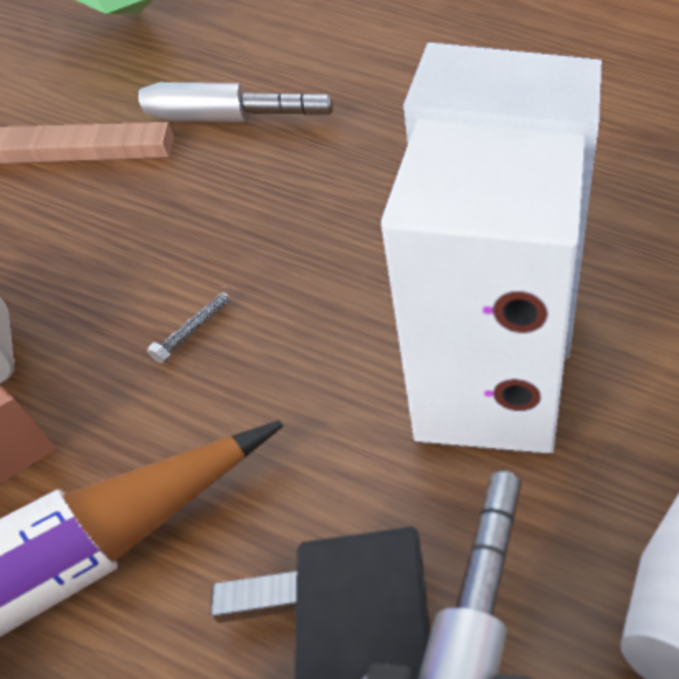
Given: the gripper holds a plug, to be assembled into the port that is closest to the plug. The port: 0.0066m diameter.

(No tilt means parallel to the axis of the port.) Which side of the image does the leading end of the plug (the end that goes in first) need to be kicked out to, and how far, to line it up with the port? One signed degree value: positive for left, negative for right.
5°
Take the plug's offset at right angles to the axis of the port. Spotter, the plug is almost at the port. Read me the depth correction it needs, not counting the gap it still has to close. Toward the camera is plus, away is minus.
-1.0 mm
